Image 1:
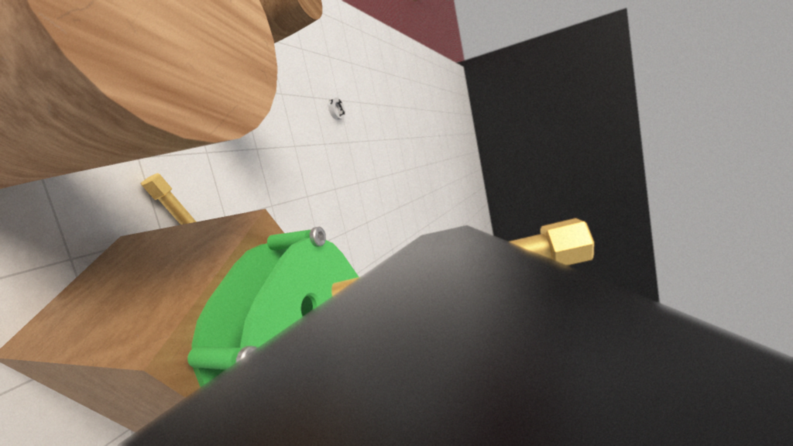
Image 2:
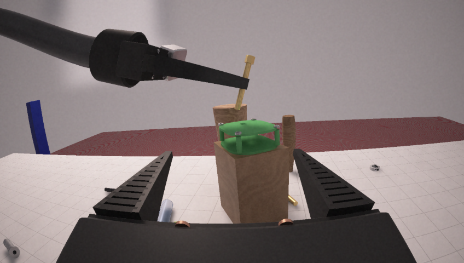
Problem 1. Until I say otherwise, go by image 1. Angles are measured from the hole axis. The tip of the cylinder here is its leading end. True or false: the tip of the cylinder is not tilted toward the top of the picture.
True
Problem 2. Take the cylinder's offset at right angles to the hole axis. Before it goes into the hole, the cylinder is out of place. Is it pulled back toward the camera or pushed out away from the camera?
Pulled back
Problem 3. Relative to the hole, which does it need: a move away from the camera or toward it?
away
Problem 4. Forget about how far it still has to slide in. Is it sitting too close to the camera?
Yes
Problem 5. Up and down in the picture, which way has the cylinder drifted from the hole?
Up
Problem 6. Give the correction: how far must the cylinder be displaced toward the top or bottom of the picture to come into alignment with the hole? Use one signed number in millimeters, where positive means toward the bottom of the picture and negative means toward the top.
+3.0 mm
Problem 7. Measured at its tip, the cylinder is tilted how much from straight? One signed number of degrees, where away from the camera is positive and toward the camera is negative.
-16°
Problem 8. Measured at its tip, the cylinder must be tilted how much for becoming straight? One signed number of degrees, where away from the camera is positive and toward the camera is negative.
+16°
